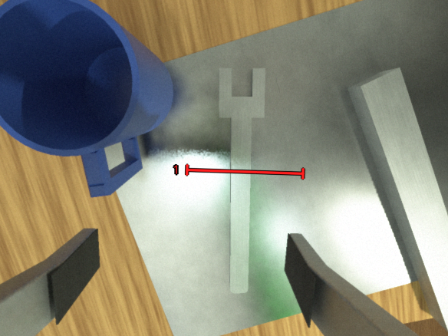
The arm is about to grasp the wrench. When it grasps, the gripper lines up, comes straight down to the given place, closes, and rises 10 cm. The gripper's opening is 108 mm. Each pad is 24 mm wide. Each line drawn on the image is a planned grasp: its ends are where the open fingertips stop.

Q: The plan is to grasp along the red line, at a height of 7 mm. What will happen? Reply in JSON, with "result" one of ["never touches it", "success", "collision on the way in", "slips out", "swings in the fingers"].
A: {"result": "success"}
